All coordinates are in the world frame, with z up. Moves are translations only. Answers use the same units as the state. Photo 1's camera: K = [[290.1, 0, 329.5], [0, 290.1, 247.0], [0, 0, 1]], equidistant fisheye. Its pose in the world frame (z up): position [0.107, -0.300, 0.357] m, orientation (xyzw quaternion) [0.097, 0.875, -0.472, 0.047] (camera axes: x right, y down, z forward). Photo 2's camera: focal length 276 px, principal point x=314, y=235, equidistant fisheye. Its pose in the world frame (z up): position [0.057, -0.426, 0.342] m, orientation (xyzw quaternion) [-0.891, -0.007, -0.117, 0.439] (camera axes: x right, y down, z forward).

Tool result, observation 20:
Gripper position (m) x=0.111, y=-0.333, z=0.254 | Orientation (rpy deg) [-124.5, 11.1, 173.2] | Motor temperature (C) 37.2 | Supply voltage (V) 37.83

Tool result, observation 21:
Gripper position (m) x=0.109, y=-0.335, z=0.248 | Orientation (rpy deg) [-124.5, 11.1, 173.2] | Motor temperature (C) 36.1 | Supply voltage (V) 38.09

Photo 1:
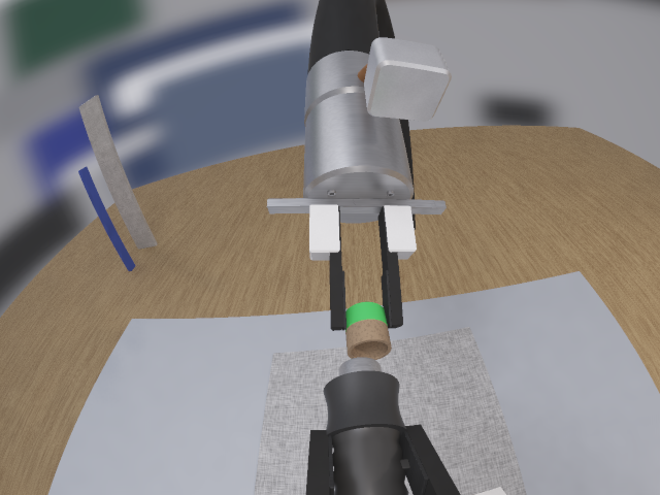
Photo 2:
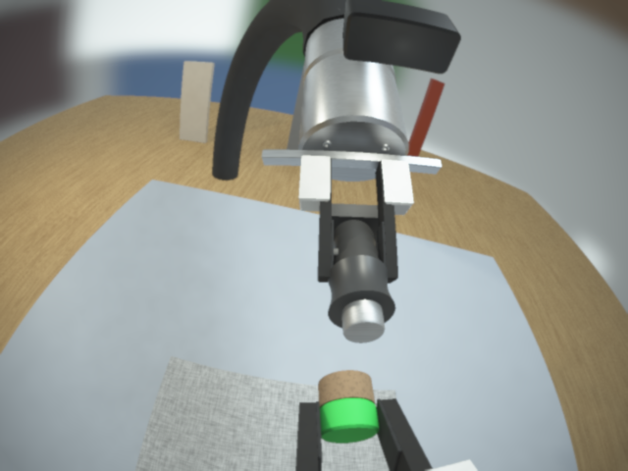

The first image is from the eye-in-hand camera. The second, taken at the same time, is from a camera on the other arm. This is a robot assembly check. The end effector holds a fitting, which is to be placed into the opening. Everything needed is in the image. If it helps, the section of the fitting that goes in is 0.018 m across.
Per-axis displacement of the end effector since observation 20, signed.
x=-0.002, y=-0.002, z=-0.006

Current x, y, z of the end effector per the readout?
x=0.109, y=-0.335, z=0.248
